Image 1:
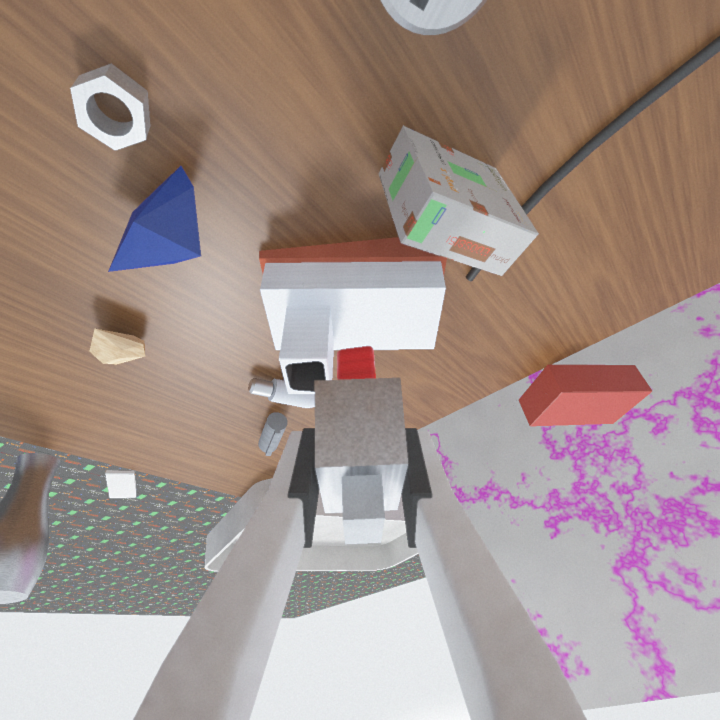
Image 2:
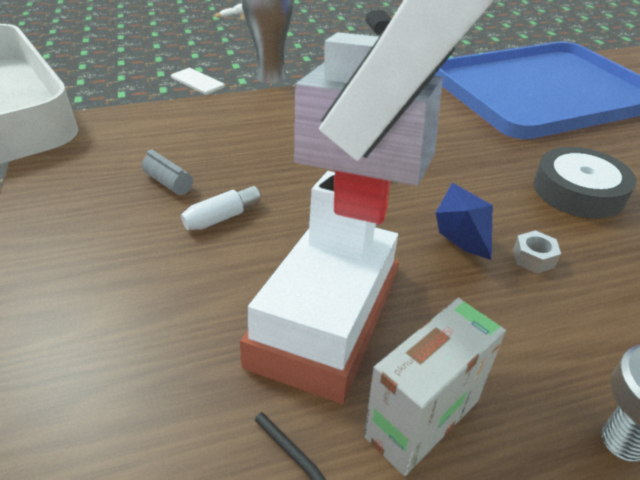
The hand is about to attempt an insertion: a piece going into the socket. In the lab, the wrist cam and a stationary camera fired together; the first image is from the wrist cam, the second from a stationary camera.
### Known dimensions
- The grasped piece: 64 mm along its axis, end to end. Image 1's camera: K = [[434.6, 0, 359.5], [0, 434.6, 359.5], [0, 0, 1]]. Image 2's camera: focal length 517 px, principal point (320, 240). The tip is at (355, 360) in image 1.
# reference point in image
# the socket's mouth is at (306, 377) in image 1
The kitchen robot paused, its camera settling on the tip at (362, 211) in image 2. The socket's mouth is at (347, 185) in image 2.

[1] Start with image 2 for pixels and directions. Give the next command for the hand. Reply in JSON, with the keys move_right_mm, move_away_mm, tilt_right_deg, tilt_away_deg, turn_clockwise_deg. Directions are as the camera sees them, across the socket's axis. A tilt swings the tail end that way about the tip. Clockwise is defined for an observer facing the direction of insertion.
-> {"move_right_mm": -7.4, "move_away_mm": 23.3, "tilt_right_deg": 3, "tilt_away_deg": 2, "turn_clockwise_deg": -1}
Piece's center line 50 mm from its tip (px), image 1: (361, 486)
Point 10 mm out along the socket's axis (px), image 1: (304, 397)
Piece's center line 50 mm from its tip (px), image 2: (370, 84)
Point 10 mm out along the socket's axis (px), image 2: (349, 164)
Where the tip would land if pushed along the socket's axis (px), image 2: (362, 214)
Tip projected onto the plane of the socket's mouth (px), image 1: (355, 357)
